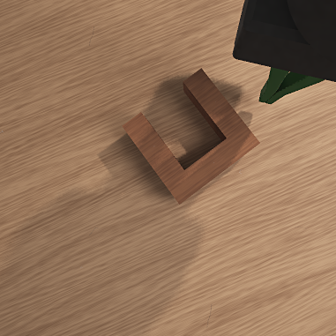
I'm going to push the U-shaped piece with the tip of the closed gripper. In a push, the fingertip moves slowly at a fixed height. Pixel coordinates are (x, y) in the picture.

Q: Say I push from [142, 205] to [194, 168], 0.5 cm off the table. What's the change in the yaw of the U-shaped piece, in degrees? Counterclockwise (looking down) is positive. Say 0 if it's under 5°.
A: 17
